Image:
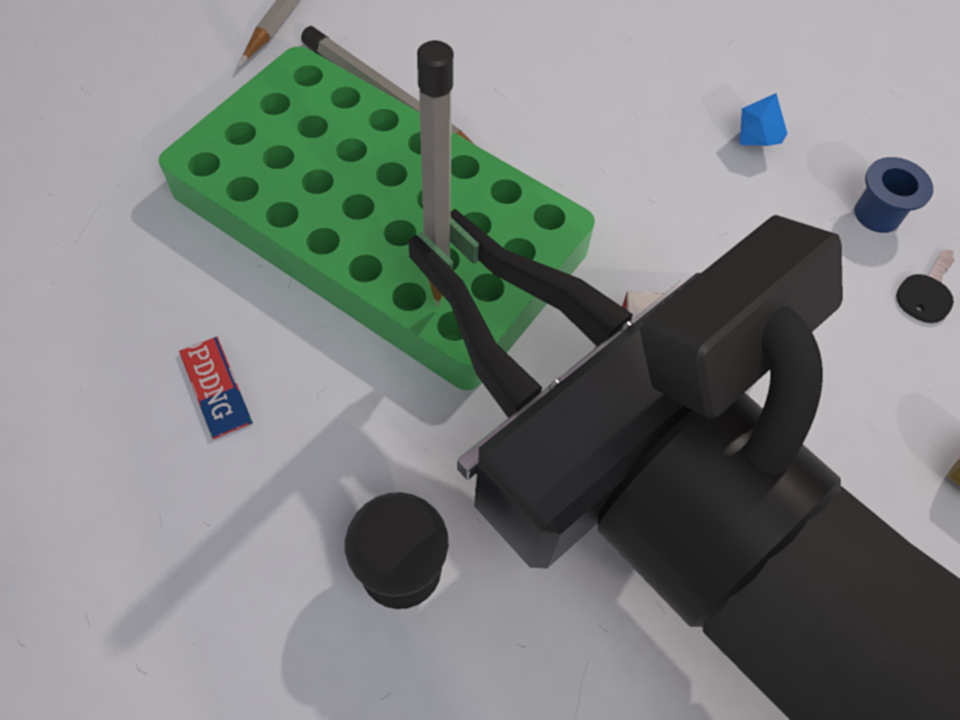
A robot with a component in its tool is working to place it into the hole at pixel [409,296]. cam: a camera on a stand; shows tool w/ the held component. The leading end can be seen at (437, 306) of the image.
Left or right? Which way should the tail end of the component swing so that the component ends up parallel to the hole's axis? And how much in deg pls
0 degrees
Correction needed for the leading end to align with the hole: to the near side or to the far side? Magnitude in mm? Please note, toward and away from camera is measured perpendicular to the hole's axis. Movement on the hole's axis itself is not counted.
7.1 mm to the far side
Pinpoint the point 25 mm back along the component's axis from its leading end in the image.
(437, 272)
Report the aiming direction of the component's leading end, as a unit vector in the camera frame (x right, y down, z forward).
[-0.04, 0.49, 0.87]
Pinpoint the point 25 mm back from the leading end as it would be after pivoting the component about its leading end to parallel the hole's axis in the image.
(437, 273)
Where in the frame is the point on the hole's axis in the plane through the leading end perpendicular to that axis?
(408, 293)
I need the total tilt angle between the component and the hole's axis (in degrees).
1
